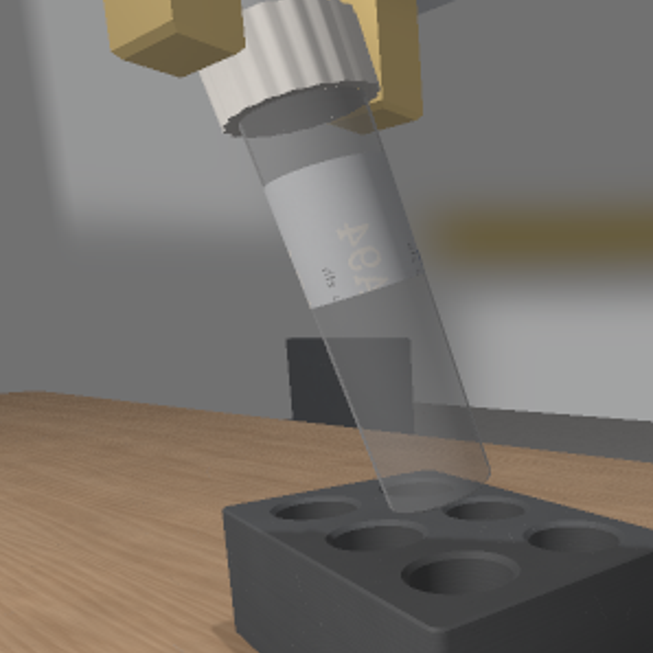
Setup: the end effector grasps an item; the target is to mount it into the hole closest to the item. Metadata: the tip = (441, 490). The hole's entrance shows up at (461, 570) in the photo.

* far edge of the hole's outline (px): (459, 552)
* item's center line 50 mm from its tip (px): (371, 298)
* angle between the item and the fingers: 16.8 degrees
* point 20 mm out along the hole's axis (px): (458, 499)
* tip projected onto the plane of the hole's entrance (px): (445, 577)

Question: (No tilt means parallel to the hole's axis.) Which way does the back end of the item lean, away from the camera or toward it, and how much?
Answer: Toward the camera, 5.2 degrees.

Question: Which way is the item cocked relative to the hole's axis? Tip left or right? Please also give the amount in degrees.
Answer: right, 16.6 degrees

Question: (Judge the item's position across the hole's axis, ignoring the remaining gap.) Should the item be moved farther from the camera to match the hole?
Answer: Yes

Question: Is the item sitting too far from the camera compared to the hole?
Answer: No
